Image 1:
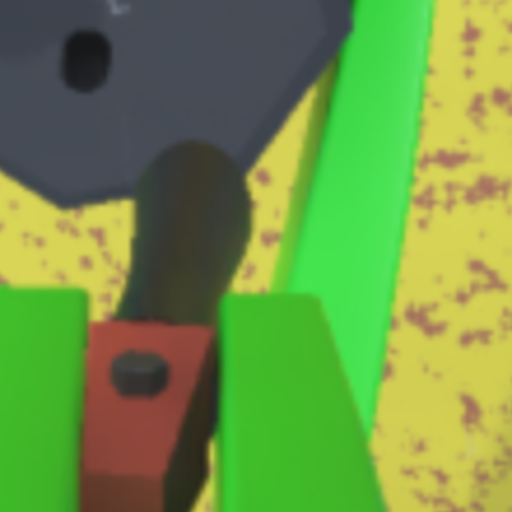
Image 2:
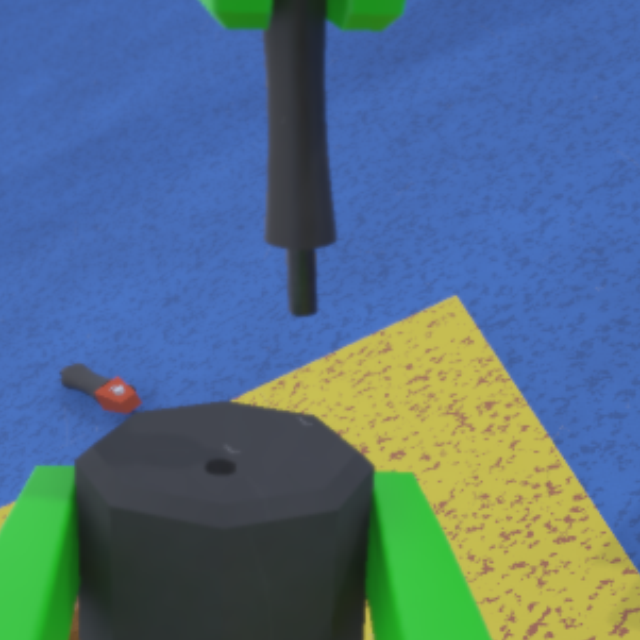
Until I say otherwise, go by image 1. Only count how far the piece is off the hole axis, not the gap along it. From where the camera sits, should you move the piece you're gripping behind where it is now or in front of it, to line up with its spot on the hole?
In front
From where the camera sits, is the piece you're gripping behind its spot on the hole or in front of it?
Behind
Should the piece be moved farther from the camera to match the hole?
No
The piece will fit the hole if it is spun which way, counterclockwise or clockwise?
clockwise
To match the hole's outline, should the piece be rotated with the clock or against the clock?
with
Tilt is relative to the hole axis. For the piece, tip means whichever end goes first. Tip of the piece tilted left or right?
Right
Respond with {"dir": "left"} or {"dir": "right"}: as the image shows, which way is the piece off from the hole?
{"dir": "right"}
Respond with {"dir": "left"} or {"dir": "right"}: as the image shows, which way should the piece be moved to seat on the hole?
{"dir": "left"}
